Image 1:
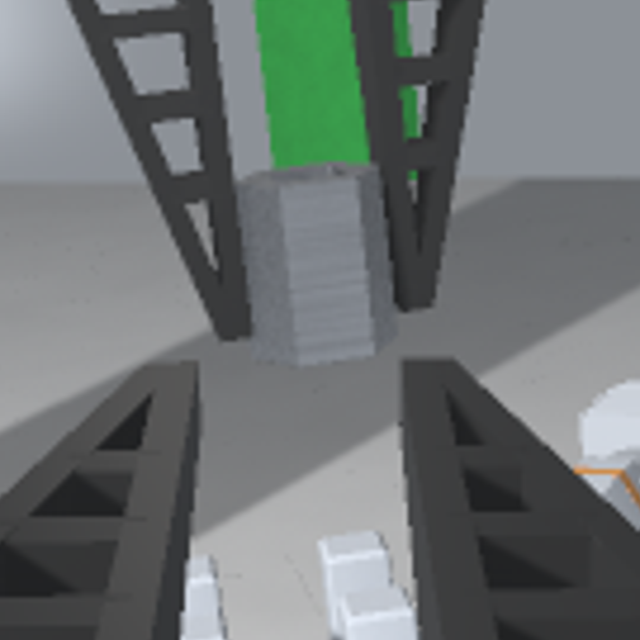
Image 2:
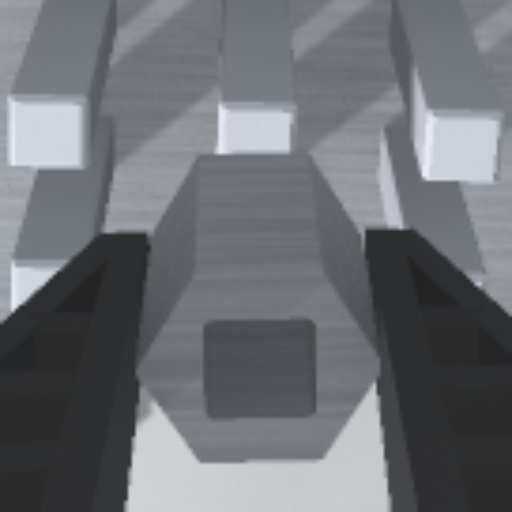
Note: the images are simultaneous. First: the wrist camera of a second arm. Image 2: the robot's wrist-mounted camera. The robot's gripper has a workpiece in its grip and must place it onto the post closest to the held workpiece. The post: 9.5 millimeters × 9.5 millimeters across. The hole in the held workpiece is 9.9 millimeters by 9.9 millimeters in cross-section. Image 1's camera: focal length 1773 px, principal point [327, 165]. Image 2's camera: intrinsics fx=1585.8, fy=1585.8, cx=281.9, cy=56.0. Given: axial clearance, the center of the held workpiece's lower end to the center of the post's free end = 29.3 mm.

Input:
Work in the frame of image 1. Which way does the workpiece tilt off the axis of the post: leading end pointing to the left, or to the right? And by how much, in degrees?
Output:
0 degrees
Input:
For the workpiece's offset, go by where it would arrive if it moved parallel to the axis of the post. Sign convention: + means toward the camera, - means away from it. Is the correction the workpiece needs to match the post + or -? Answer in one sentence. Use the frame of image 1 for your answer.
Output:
The correction is +.
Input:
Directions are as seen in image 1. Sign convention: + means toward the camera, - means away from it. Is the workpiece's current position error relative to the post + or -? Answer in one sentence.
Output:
The error is -.
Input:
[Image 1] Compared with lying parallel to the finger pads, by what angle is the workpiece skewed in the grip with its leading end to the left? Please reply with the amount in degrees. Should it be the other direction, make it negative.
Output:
+1
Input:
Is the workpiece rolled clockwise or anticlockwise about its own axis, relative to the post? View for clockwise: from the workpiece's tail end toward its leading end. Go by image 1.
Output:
anticlockwise
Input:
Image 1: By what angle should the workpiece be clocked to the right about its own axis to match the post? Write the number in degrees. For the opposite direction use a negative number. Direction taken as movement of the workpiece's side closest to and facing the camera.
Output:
-3
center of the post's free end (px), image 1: [352, 543]
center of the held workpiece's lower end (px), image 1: [325, 347]
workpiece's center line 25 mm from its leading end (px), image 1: [307, 179]
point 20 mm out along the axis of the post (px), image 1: [338, 412]
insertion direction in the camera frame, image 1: [0.11, 0.98, 0.15]
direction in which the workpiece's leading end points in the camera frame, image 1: [0.10, 0.98, 0.14]
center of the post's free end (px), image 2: [257, 141]
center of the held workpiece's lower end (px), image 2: [255, 236]
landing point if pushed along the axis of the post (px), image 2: [253, 123]
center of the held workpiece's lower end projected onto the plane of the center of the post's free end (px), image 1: [347, 538]
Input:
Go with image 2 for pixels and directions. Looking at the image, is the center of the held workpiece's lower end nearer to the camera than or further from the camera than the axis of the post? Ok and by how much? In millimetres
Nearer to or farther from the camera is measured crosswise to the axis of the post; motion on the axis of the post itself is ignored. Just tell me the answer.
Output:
nearer, 2 mm
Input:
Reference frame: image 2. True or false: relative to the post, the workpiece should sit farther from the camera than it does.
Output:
True
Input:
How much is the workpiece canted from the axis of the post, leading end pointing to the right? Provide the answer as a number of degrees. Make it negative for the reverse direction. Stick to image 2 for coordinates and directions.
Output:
-1
